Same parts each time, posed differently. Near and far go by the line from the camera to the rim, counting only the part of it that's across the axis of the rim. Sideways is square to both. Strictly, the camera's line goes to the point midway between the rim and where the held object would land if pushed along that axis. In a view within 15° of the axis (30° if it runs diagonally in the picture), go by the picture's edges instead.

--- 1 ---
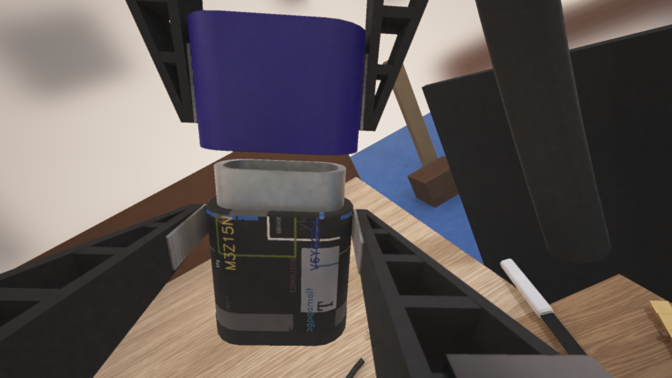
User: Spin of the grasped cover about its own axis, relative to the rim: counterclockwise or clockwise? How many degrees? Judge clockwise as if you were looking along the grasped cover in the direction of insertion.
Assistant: 0°
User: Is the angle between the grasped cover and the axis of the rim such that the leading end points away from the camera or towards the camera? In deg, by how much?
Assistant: 0°

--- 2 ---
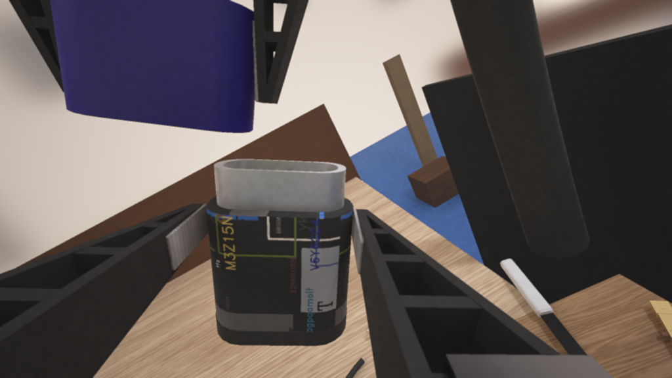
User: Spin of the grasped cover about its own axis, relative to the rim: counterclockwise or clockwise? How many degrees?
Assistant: Counterclockwise, 13°
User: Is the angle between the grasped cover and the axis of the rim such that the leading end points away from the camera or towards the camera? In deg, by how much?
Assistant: Away, 5°

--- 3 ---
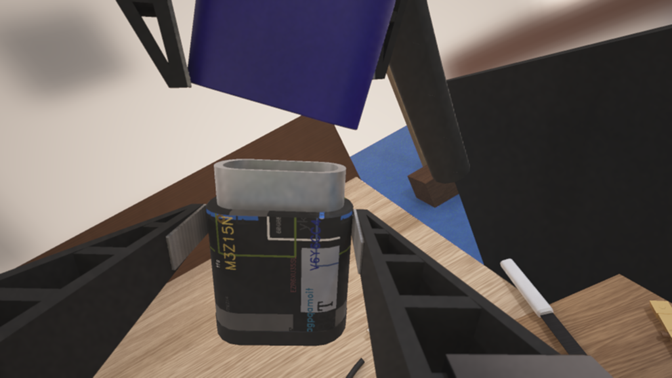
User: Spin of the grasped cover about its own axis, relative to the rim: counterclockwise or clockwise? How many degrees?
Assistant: 0°

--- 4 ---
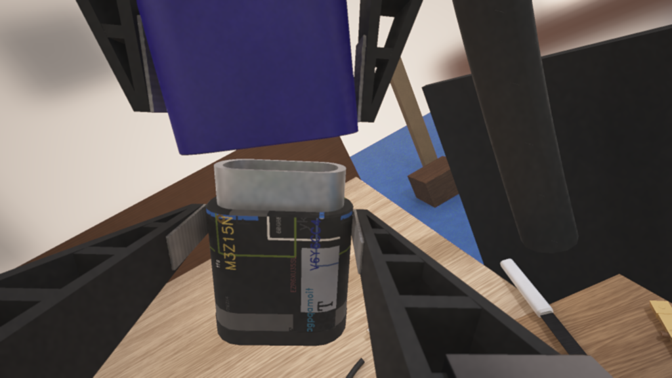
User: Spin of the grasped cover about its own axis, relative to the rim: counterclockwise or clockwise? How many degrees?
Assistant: Counterclockwise, 5°
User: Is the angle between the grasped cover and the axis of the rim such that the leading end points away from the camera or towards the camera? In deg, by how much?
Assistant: Towards, 2°

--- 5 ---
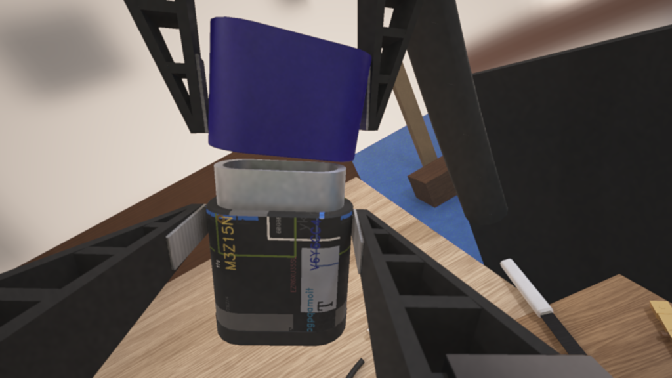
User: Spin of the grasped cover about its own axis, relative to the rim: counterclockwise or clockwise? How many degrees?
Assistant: Counterclockwise, 16°

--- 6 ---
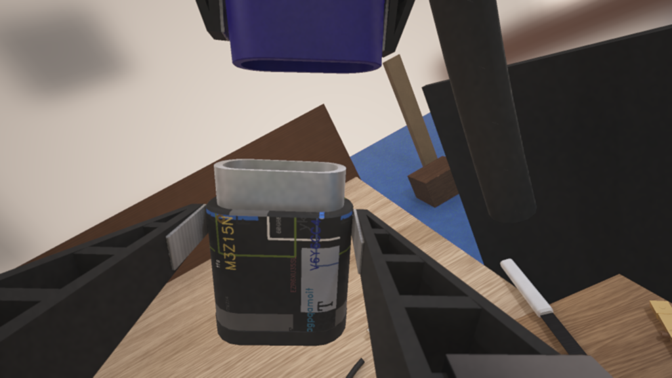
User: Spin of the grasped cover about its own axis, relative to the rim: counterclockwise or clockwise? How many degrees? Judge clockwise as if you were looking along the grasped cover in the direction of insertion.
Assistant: Counterclockwise, 11°

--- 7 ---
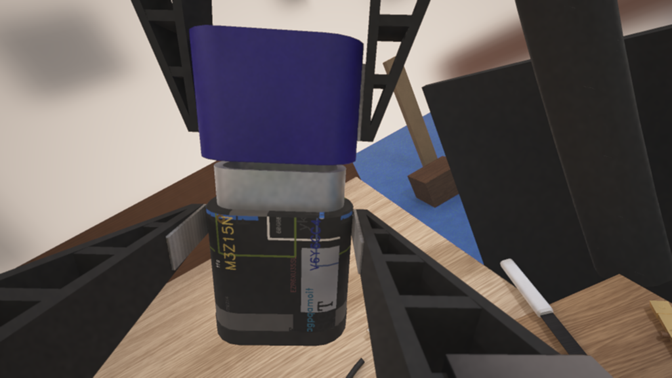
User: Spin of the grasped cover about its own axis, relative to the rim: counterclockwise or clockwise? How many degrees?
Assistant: 0°
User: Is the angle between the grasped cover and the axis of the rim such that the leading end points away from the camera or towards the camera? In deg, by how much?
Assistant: 0°

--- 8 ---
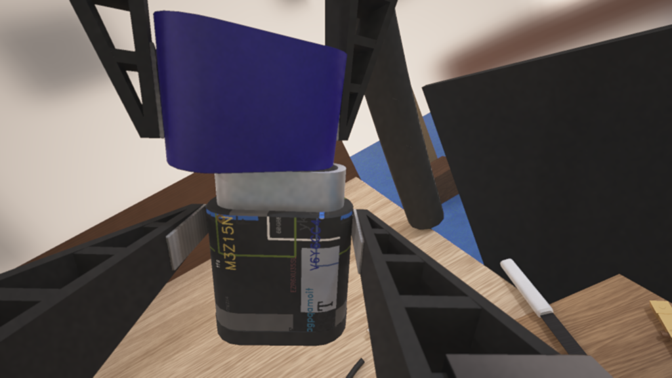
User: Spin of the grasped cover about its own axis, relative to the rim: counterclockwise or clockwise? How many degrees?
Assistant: Counterclockwise, 28°
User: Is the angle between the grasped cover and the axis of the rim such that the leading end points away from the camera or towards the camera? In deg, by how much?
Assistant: Away, 4°
